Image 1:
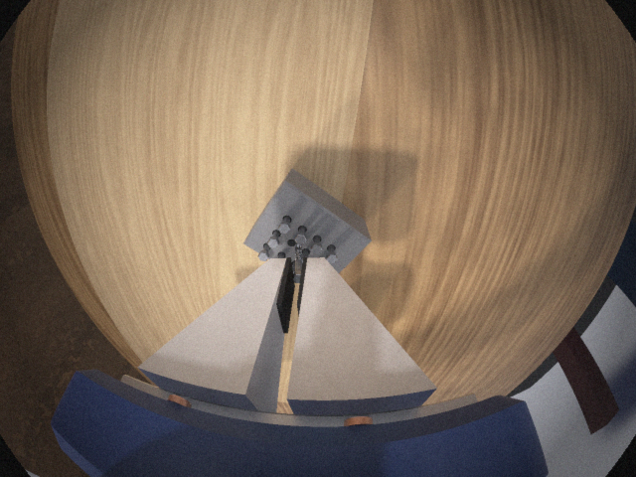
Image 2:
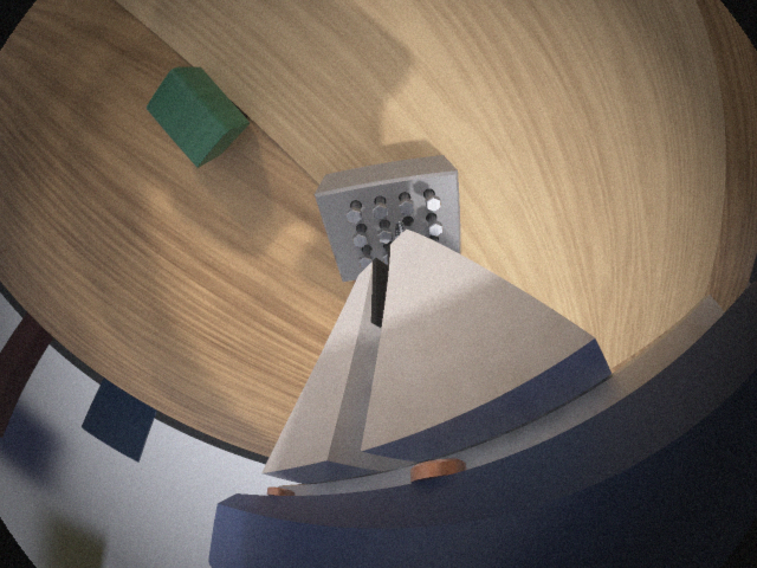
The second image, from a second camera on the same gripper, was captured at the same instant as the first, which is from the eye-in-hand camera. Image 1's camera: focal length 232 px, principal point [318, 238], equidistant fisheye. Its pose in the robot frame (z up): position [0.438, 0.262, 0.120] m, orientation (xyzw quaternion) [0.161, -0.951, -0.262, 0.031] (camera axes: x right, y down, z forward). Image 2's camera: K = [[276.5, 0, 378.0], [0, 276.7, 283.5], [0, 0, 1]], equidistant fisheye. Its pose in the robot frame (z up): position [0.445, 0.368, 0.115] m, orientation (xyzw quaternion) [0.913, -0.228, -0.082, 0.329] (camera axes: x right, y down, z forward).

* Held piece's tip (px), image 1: [298, 245]
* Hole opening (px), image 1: [291, 242]
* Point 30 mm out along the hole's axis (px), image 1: [282, 283]
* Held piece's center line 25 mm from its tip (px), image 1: [298, 278]
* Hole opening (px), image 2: [408, 221]
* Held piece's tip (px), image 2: [399, 225]
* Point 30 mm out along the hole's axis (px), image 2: [417, 270]
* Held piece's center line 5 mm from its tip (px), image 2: [399, 232]
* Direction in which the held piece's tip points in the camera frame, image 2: [0.07, -0.69, 0.72]
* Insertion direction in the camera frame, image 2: [0.00, -0.64, 0.77]
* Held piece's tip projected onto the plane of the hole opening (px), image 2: [399, 224]
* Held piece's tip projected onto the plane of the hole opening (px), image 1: [298, 245]

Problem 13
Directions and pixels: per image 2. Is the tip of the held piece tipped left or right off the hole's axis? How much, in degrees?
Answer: Right, 5°

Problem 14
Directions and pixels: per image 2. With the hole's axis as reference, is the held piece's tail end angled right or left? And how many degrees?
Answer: Left, 5°

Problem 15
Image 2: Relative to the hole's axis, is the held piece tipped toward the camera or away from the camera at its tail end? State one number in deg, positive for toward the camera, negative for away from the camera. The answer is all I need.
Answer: -4

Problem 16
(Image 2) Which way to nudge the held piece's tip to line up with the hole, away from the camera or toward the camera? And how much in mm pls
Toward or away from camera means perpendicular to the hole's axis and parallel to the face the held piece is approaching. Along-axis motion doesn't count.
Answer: Toward, 1 mm

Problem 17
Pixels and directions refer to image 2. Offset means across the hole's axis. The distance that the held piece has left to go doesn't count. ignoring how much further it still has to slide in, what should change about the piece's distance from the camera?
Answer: make it closer

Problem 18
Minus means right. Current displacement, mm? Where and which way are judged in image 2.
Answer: 3 mm

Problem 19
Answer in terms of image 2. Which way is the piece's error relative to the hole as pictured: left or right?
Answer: Left

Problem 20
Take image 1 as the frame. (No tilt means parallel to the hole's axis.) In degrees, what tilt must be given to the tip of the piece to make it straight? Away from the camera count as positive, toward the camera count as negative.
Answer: -2°
